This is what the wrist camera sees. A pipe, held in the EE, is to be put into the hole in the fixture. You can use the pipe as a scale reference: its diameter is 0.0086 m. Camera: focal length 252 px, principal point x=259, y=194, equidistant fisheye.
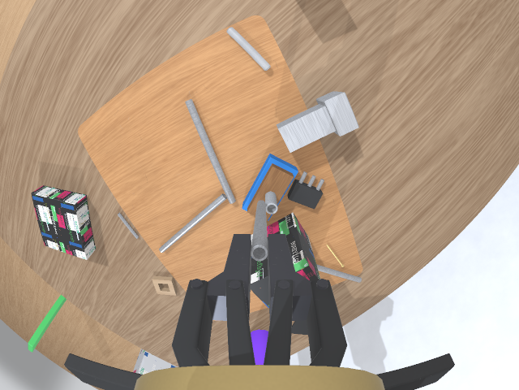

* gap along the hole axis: 0.001 m
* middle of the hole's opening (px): x=271, y=208
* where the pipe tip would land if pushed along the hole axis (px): x=261, y=203
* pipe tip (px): x=261, y=204
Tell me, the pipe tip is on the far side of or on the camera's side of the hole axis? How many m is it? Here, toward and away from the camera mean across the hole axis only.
0.007 m to the camera's side
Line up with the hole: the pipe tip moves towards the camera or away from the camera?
away
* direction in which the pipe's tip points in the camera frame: [0.01, -0.14, 0.99]
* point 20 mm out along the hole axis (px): x=272, y=218
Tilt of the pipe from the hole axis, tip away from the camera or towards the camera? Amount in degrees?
16° away
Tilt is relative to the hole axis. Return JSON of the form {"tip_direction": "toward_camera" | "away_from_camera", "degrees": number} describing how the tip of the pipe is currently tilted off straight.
{"tip_direction": "away_from_camera", "degrees": 16}
